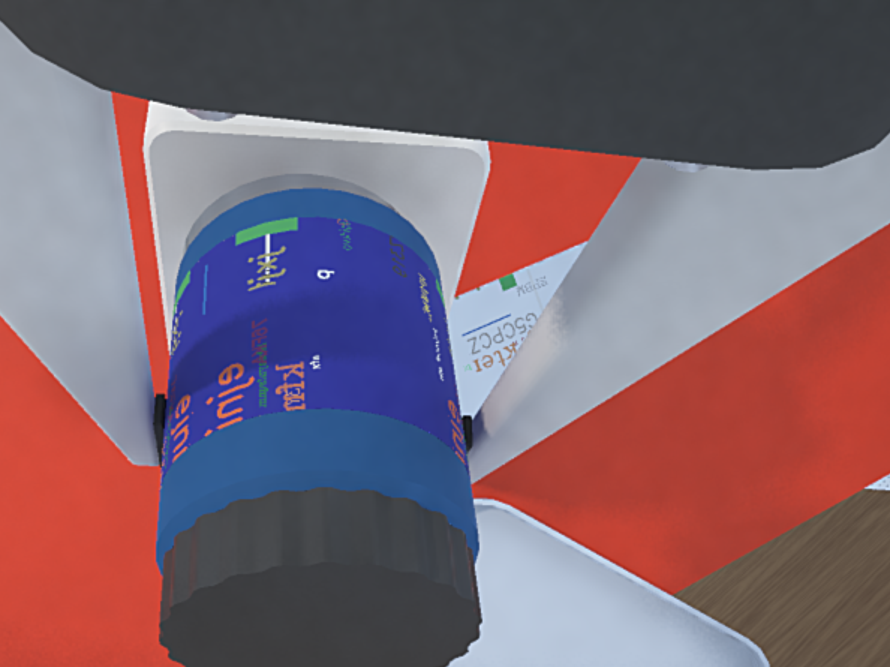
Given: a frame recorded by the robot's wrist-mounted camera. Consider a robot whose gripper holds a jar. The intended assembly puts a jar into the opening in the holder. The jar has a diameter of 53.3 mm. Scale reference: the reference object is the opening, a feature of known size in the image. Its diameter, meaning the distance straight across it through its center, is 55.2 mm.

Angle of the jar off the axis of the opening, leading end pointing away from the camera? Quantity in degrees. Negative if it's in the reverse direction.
1
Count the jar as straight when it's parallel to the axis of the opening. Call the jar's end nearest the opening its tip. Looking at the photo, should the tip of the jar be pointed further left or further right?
It should be pointed further right.
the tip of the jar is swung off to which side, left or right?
left
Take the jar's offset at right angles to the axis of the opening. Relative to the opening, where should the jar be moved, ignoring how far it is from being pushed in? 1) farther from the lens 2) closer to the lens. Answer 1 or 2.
1
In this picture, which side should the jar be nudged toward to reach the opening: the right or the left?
It should be nudged toward the left.
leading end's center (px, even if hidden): [308, 294]
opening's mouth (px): [301, 276]
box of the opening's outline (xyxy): [181, 174, 421, 356]
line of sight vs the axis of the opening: 44 degrees
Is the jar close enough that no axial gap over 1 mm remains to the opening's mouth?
no
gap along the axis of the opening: 21.0 mm
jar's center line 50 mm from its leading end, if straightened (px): [308, 504]
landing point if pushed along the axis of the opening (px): [308, 223]
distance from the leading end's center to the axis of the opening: 15.3 mm
